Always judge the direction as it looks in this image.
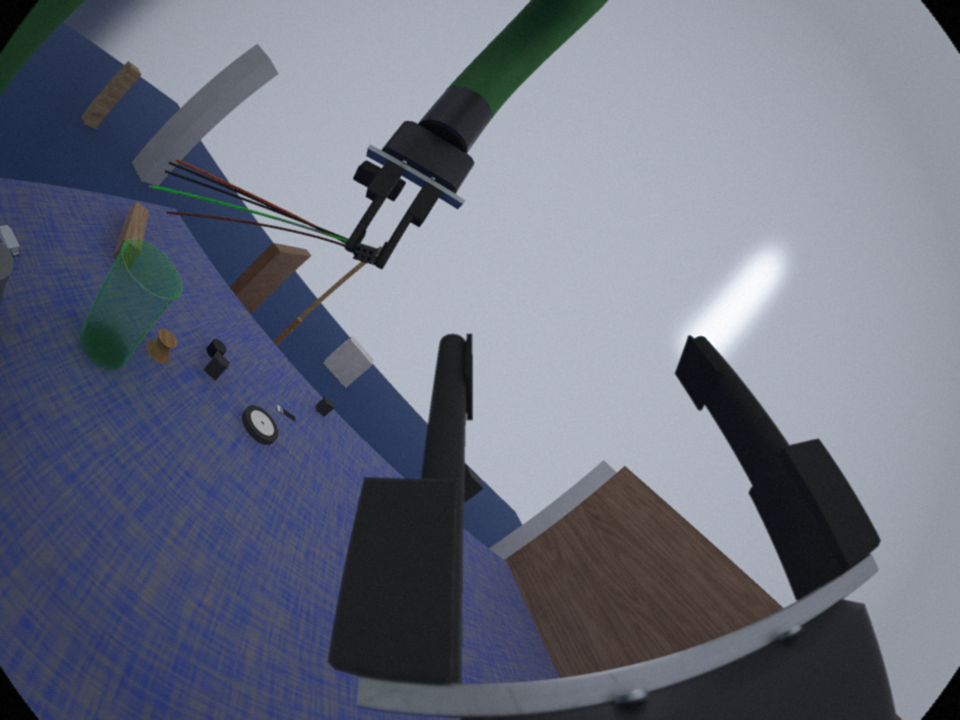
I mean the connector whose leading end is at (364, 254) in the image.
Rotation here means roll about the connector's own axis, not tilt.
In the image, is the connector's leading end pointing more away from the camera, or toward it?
Toward

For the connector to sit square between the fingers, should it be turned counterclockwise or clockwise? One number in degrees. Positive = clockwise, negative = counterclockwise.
11

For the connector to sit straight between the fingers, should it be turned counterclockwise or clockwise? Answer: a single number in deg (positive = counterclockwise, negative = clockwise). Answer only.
-11
